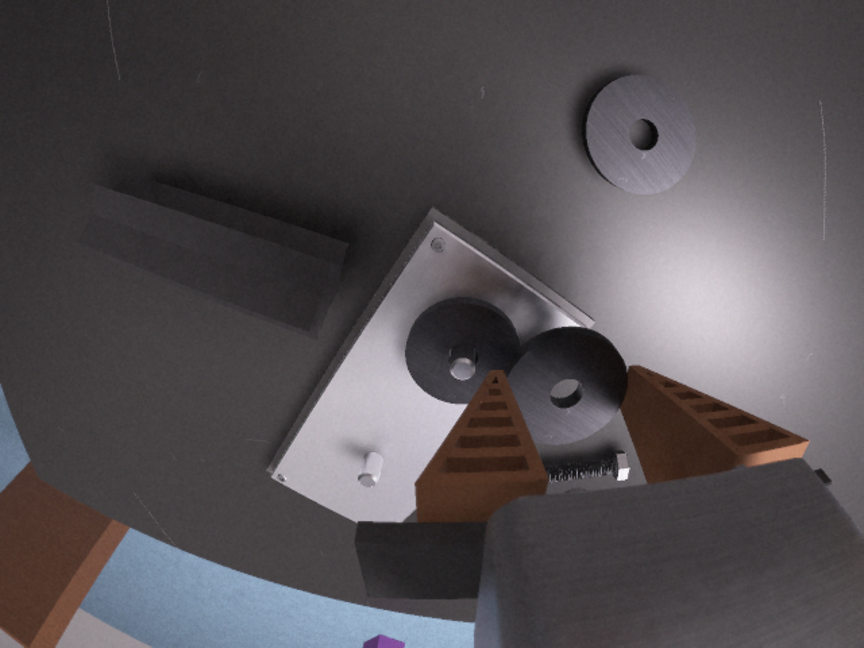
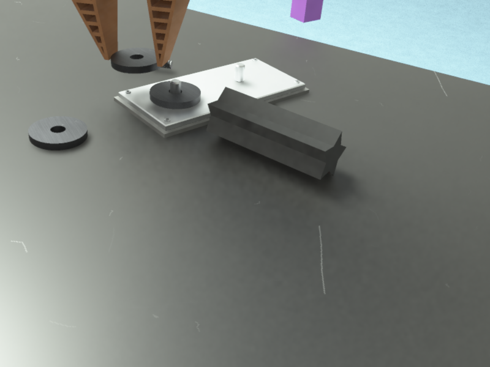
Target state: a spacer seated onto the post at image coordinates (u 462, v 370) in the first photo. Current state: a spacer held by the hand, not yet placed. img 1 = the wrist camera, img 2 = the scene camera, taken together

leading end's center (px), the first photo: [562, 383]
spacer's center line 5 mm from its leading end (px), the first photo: [566, 392]
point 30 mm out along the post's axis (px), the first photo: [461, 426]
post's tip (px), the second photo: [175, 80]
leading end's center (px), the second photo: [137, 63]
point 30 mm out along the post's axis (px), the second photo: [176, 44]
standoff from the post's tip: 8.3 mm
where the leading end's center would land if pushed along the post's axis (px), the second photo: [137, 73]
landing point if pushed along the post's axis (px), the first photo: [558, 370]
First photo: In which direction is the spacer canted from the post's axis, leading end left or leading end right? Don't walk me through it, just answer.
left
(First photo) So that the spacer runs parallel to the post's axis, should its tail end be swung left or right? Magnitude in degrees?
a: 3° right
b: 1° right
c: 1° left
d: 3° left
d
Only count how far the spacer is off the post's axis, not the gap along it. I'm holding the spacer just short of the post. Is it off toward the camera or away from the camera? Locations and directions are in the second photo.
It's off away from the camera.
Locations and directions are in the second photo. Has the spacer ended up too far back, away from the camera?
Yes
